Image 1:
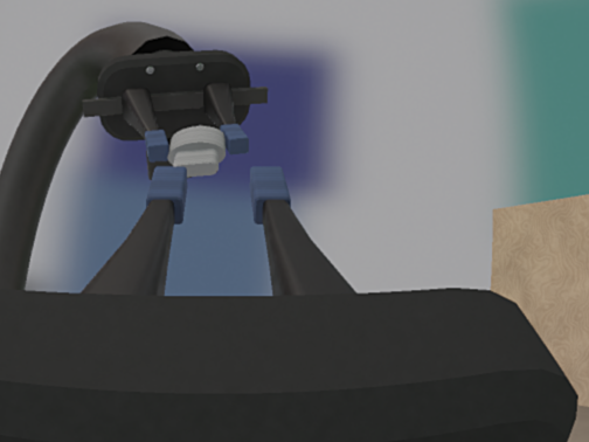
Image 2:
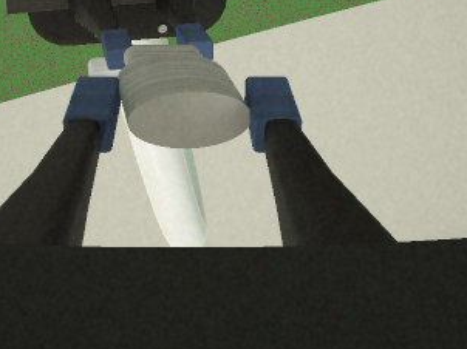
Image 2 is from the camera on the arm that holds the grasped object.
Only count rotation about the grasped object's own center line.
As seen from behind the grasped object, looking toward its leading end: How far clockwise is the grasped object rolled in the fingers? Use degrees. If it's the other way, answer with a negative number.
5
